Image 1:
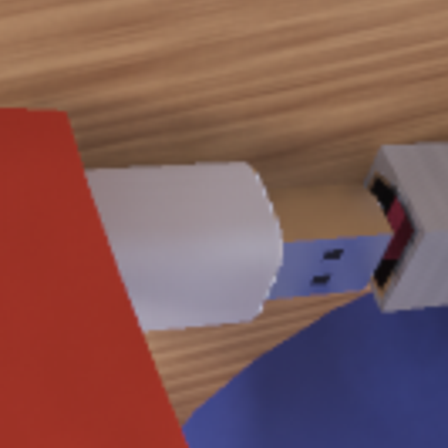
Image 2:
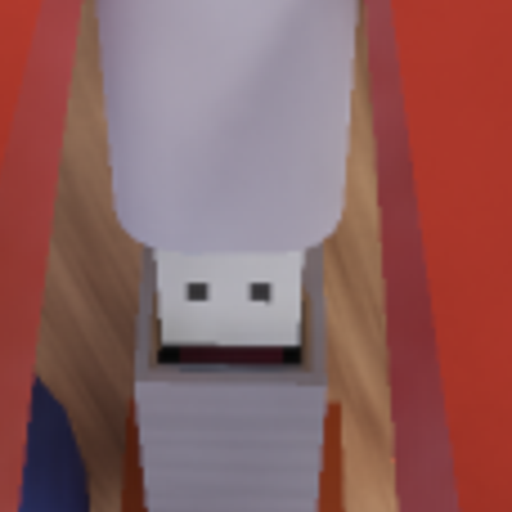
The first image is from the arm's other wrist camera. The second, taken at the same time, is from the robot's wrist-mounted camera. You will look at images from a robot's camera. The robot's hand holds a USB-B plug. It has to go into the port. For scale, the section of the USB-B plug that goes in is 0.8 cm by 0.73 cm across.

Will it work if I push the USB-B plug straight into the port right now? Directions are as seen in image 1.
Yes. It's lined up and straight, so push it straight in.
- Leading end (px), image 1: (366, 232)
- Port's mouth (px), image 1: (381, 229)
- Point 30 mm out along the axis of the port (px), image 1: (76, 251)
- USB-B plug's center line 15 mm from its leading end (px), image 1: (220, 243)
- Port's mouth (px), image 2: (231, 311)
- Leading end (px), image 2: (231, 297)
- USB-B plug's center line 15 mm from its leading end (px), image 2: (229, 136)
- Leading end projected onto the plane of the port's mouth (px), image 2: (231, 313)
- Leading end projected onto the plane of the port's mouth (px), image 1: (382, 231)

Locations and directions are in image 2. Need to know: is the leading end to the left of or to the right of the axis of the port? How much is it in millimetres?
0.0 mm
